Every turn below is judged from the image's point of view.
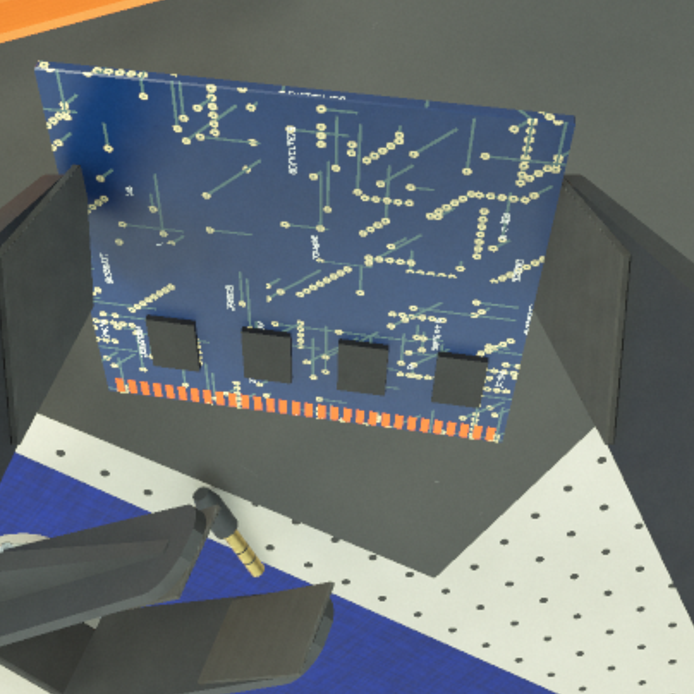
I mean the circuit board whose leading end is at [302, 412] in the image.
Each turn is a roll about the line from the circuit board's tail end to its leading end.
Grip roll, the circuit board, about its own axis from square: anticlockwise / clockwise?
Clockwise
